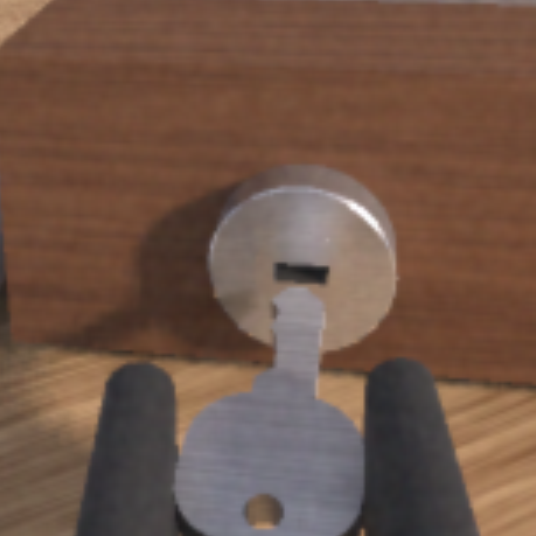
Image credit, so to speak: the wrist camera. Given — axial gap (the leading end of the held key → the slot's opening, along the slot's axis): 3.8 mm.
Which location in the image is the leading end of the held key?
(298, 296)
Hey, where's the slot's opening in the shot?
(301, 273)
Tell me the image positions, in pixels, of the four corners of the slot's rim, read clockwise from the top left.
(274, 262), (328, 266), (328, 285), (274, 281)
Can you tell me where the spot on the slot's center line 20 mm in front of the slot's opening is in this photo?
(287, 372)
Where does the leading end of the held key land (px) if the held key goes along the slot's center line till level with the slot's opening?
(300, 279)
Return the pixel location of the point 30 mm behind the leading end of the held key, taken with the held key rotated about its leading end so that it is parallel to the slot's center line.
(274, 472)
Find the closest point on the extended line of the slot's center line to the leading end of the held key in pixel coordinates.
(298, 290)
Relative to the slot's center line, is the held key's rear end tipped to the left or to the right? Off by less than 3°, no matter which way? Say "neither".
neither
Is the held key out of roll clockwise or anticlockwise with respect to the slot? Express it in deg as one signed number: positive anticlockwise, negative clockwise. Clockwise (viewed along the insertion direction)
0
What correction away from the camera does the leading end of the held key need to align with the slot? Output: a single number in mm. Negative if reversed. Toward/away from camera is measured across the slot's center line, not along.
-1
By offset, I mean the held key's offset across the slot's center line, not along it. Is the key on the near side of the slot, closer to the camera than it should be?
No
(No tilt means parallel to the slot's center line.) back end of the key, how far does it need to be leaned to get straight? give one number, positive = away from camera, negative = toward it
-3°
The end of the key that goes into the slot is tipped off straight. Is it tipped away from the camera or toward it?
toward
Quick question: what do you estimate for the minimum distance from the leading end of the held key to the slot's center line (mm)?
1 mm
